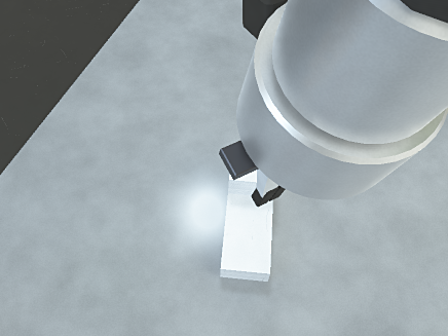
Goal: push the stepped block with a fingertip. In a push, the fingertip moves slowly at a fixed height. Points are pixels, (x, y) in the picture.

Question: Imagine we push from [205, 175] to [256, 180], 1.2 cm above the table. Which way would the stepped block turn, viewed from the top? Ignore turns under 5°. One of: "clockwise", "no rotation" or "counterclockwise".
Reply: clockwise
